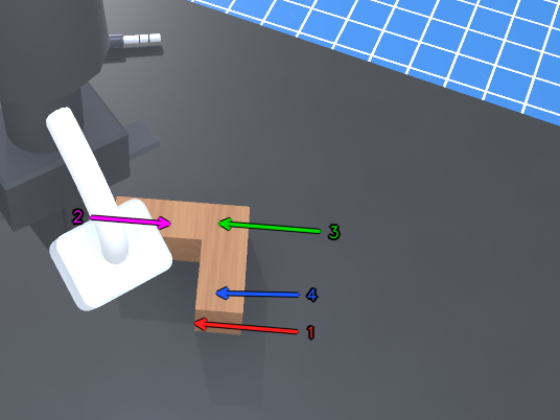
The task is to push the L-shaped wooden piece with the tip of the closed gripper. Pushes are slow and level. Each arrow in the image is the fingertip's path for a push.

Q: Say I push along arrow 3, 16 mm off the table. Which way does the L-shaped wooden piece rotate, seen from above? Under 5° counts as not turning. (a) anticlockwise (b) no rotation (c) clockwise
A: a

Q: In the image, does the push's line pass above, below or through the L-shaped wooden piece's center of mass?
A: Above it

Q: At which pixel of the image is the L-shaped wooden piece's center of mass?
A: (195, 251)

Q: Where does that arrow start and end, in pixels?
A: From (319, 231) to (221, 223)
